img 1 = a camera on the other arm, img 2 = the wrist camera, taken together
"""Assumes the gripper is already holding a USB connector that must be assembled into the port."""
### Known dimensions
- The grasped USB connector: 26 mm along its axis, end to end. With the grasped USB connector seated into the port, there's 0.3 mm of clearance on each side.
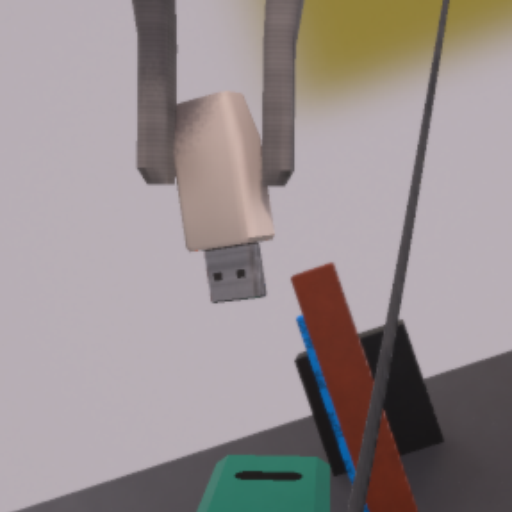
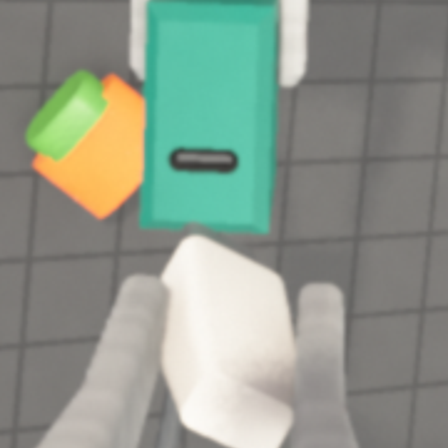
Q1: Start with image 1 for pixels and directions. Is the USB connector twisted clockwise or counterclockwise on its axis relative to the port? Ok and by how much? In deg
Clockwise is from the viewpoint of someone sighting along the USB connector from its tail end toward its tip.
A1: clockwise, 29 deg
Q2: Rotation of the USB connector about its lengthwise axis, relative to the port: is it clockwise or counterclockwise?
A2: clockwise
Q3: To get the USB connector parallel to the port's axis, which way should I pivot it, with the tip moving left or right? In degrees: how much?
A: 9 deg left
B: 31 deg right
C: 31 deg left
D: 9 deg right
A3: A
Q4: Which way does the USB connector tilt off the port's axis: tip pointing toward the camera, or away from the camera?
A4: toward
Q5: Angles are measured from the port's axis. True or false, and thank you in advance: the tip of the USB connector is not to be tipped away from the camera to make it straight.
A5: False
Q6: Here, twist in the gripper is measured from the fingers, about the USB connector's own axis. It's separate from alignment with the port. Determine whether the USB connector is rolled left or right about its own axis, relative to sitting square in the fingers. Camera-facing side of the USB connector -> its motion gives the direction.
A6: left
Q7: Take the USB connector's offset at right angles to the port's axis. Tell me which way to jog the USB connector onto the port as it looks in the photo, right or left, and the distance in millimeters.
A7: Right, 4 millimeters
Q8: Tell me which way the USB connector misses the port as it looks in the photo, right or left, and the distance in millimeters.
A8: Left, 4 millimeters
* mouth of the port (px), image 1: [268, 475]
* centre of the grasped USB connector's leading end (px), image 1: [238, 299]
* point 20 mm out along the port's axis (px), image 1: [270, 322]
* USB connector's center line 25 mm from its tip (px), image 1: [211, 108]
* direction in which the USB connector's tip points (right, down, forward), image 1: [0.15, 0.99, -0.04]
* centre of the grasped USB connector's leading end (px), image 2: [218, 244]
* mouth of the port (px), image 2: [203, 160]
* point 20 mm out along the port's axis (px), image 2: [181, 230]
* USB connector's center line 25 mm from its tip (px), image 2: [236, 405]
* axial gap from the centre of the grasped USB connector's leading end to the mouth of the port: 23 mm
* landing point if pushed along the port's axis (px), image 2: [237, 162]
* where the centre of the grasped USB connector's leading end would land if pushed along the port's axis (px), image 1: [236, 475]
